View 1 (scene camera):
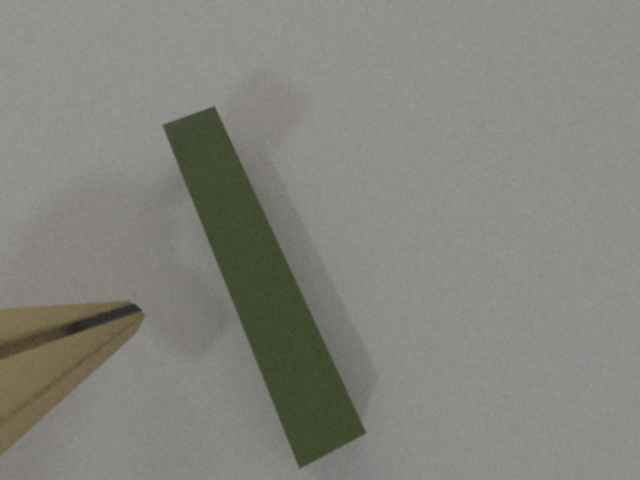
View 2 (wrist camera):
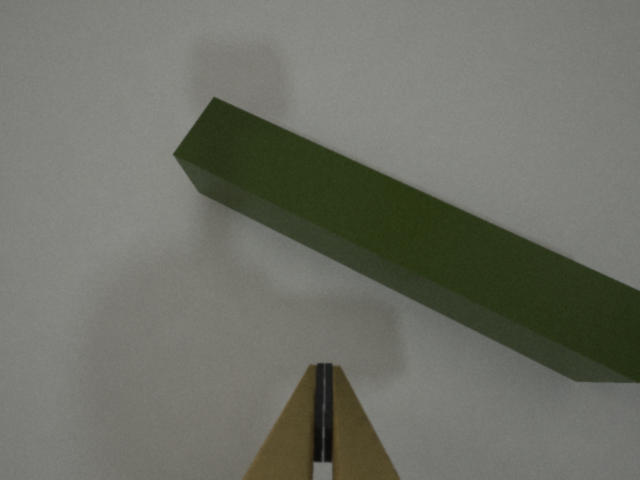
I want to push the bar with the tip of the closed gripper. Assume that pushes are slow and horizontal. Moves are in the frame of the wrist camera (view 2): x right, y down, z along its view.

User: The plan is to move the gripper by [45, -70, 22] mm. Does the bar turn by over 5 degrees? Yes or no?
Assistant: Yes
